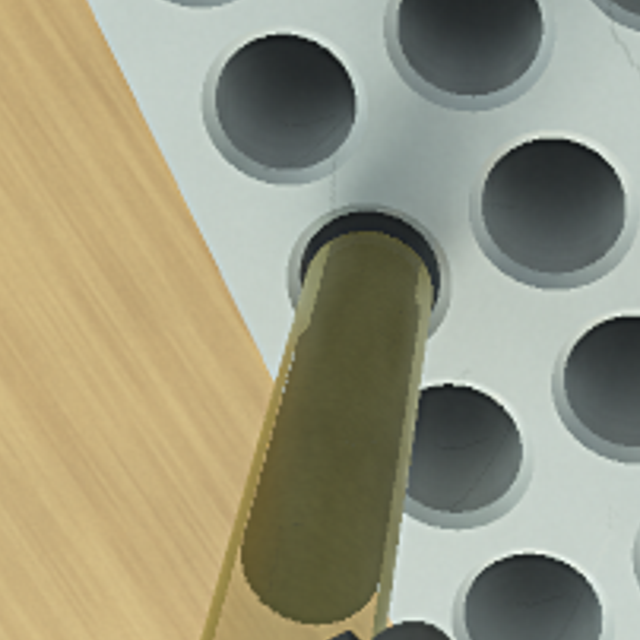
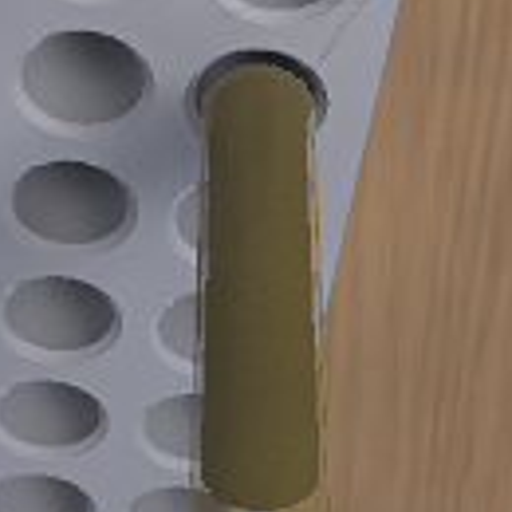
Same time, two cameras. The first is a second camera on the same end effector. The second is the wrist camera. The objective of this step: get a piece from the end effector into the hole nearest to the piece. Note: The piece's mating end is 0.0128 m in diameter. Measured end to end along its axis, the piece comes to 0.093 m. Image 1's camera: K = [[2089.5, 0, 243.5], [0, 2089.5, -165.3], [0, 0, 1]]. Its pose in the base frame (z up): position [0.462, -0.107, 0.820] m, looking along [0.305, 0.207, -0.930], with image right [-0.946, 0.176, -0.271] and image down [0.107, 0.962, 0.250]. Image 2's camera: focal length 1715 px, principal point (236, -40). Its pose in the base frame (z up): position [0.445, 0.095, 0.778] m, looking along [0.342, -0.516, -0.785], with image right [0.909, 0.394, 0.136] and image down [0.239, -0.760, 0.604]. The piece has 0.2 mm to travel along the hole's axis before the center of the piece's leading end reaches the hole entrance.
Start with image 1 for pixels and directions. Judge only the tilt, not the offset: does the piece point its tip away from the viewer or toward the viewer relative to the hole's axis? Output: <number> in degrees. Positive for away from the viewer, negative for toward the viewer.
0

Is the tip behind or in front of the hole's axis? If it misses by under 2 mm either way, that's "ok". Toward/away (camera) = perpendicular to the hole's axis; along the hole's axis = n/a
ok

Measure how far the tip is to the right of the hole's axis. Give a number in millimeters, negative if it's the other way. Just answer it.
0.1

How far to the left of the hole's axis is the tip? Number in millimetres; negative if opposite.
-0.1

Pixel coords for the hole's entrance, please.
(368, 282)

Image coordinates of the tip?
(369, 287)

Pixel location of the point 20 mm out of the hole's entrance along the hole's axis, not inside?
(349, 370)

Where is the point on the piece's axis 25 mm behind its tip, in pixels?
(344, 402)

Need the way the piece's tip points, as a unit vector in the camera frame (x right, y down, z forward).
[0.14, -0.19, 0.97]

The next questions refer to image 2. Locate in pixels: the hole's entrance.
(255, 104)

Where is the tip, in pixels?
(257, 101)

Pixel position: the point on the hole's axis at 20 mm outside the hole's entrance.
(256, 229)

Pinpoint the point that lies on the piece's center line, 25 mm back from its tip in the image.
(258, 262)

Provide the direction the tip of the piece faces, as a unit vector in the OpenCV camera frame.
[0.01, -0.59, 0.80]

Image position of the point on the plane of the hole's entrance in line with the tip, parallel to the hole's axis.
(257, 101)

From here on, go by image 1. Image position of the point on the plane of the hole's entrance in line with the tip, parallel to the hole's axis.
(369, 287)
